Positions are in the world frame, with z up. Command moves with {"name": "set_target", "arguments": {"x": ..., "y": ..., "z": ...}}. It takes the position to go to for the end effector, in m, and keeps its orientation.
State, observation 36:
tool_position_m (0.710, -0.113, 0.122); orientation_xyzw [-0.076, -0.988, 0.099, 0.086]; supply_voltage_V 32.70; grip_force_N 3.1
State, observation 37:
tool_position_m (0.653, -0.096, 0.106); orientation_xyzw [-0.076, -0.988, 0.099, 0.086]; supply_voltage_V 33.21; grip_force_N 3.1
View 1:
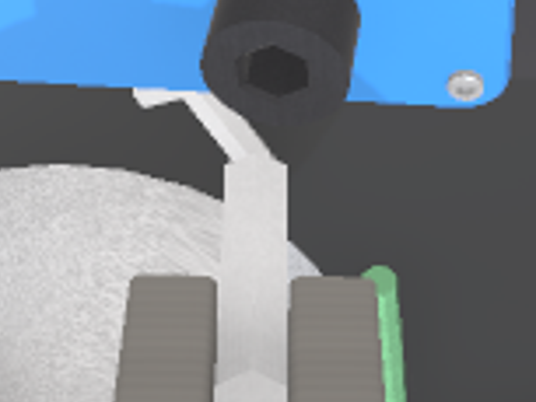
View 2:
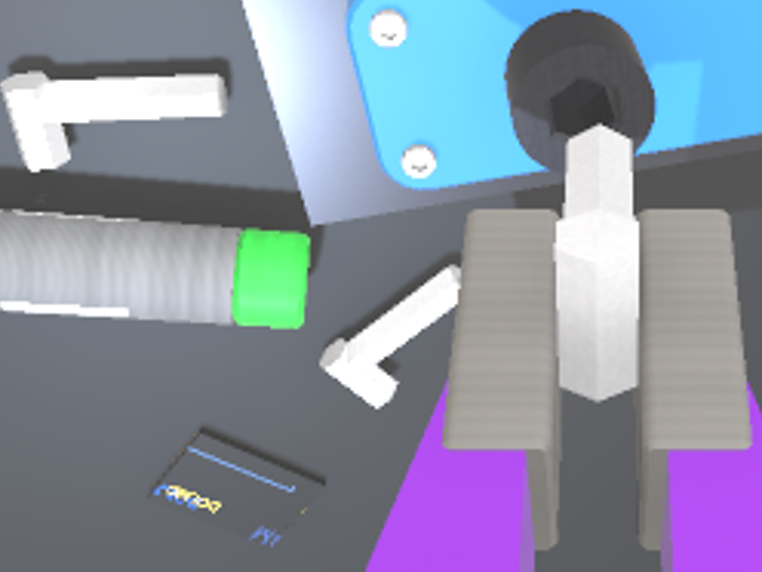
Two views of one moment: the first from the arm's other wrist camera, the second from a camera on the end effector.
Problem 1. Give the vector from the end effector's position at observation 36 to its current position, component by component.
(-0.057, 0.017, -0.016)
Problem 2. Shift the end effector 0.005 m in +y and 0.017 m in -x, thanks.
{"name": "set_target", "arguments": {"x": 0.636, "y": -0.091, "z": 0.106}}
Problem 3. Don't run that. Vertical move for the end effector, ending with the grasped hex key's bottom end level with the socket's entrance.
{"name": "set_target", "arguments": {"x": 0.653, "y": -0.096, "z": 0.092}}
